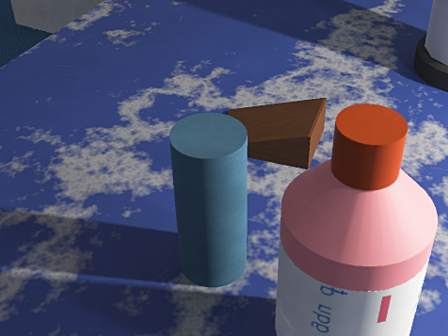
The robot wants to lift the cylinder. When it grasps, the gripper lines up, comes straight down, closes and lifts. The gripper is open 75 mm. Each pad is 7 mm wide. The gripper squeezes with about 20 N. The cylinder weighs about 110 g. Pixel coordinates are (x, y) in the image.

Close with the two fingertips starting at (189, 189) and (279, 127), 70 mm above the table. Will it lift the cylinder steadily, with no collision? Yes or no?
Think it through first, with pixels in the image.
Way in: a finger hits the cylinder at (189, 154).
Answer: No
